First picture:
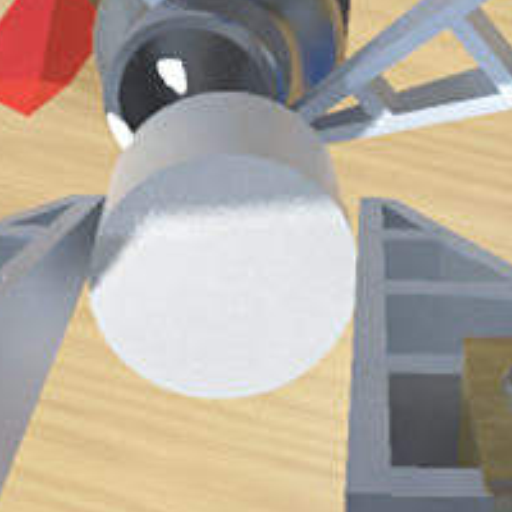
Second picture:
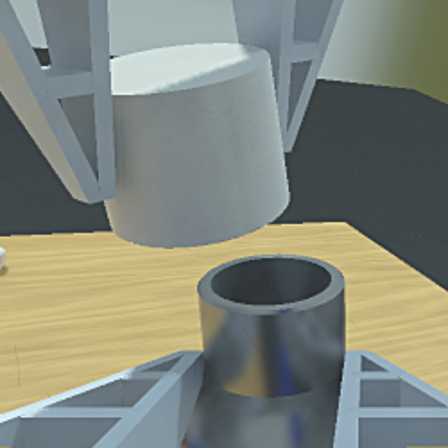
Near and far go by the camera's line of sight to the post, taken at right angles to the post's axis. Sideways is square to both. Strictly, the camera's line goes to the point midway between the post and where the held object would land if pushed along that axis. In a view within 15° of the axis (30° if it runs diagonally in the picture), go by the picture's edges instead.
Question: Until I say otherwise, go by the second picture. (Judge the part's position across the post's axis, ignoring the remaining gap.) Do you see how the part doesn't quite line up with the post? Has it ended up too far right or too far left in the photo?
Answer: It's ended up too far left.
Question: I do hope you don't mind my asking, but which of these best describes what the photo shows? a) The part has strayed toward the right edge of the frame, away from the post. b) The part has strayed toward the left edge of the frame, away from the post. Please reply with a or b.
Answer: b
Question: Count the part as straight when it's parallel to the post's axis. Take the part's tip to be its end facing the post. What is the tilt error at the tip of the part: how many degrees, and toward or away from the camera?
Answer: 5° away from the camera
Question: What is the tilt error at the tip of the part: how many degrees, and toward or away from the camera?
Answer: 5° away from the camera
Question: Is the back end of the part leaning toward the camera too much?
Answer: Yes
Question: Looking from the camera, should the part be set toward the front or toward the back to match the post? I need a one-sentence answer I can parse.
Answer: It should be set toward the front.
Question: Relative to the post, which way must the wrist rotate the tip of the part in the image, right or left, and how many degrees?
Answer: Left, 5 degrees
